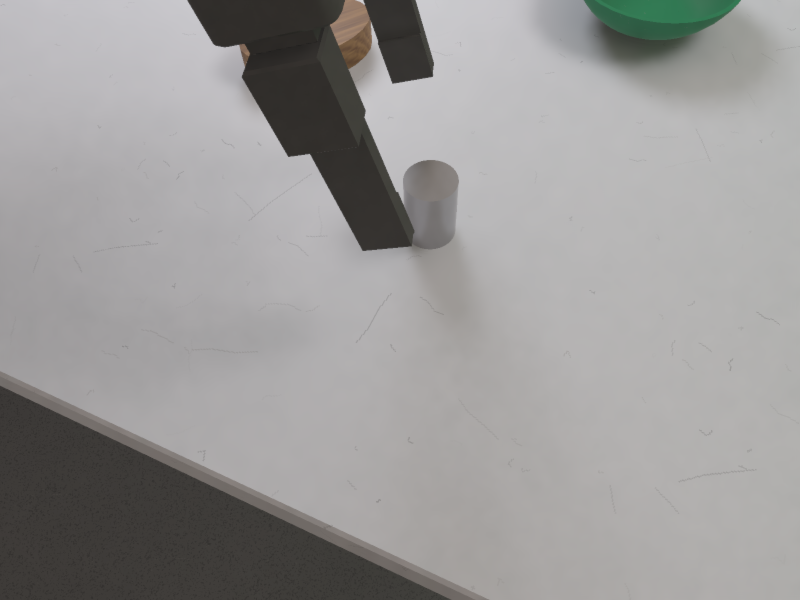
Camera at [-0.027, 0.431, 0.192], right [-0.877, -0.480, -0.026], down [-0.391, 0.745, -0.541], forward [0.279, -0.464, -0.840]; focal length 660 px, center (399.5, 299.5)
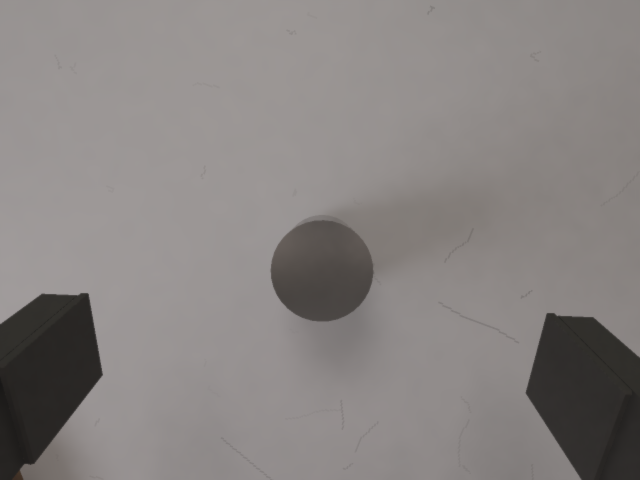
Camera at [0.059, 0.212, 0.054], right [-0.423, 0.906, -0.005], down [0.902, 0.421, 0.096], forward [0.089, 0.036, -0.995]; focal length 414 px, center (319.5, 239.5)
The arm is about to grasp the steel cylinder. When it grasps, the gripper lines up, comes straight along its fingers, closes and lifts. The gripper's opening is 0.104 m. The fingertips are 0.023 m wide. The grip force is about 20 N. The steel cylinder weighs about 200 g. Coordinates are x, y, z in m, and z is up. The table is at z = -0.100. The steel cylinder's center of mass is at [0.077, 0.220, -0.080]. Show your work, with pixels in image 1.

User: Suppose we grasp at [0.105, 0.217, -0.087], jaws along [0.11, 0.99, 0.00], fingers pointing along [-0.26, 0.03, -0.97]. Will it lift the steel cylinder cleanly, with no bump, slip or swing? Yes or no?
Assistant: Open fingertips: [332, 253] and [440, 137]
Their height above the table: 0.013 m
Way in: clear.
Between the pads: nothing. They close 0.003 m to the side of it.
Answer: No
